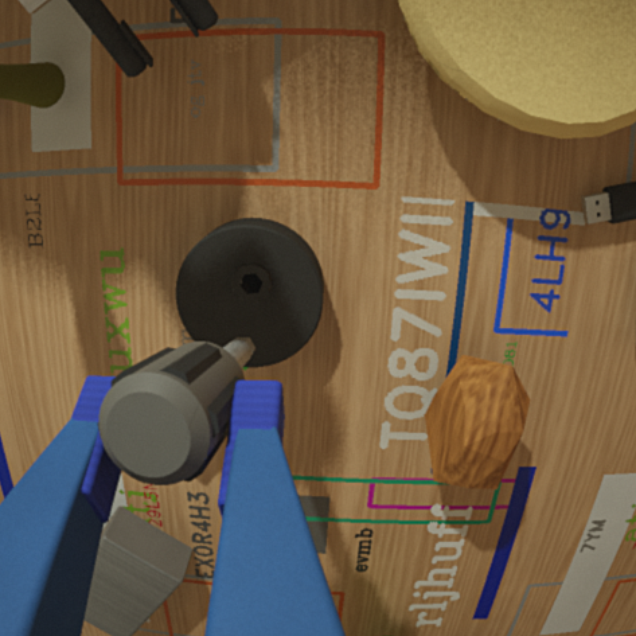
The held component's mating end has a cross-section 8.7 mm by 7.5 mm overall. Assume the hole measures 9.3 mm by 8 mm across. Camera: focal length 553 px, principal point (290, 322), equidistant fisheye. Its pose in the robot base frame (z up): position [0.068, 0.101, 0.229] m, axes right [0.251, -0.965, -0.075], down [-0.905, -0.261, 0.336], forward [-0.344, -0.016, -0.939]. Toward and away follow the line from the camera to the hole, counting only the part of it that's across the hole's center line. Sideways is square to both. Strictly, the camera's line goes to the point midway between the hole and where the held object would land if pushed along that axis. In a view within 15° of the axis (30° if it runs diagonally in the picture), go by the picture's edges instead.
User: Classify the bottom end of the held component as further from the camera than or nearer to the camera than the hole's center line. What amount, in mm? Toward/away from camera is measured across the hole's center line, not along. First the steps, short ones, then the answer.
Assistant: Leading end at (243, 347), hole at (251, 283)
Gap along the axis ≈ 26.2 mm
Pushed straight in, it lands at (253, 322)
Its miss has a component of 34.4 px further from the camera
Scale that way ≈ 2.38 px/mm
Offset = 34.4 / 2.38 = 14.5 mm
=> 14.5 mm further
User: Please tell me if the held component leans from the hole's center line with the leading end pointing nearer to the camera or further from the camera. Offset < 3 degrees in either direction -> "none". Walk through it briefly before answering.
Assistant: Leading end at (243, 347)
50 mm back along its center line: (209, 378)
If it were straight, that would be at (216, 415)
The difference has a component of 28.7 px nearer to the camera
At about 3.16 px/mm, that's 28.7 / 3.16 = 9.1 mm
Its rear end leans asin(9.1 / 50) = 10° that way, so its leading end points further from the camera
=> further
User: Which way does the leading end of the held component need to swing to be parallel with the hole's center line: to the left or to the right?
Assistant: left
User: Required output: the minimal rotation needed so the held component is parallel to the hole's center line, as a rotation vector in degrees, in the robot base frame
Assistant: [5, -12, 0]
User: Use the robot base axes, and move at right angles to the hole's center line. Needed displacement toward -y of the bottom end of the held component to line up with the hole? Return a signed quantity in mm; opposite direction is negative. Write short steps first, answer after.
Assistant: Move to the right ≈ -7.4 mm, along [-0.18, -0.98, 0.00]
Move further from the camera ≈ -14.5 mm, along [-0.98, 0.18, 0.00]
y: -7.4 × -0.98 + -14.5 × 0.18 = 4.6 mm
=> -4.6
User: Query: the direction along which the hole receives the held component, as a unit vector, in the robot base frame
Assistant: [0.00, 0.00, -1.00]
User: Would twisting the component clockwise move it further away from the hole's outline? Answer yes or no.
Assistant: Yes
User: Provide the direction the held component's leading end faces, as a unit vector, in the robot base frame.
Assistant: [-0.20, -0.08, -0.98]
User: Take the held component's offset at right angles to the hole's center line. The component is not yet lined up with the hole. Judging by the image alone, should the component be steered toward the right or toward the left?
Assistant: Toward the left
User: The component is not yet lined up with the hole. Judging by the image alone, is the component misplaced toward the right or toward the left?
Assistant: Toward the right
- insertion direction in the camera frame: [0.08, -0.34, 0.94]
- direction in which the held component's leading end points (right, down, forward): [0.10, -0.13, 0.99]
